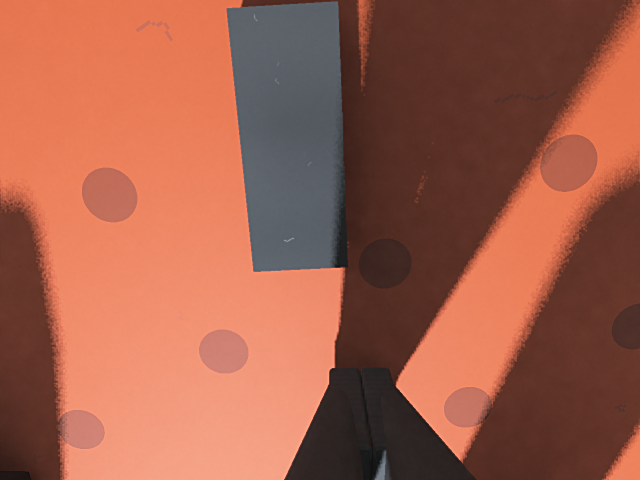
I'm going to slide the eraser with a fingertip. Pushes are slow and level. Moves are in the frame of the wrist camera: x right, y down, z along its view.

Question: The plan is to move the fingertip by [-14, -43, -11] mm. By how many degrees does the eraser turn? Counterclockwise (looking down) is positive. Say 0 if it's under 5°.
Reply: 0

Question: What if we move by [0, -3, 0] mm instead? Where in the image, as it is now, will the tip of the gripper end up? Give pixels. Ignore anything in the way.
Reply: [358, 386]

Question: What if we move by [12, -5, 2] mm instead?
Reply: [401, 378]
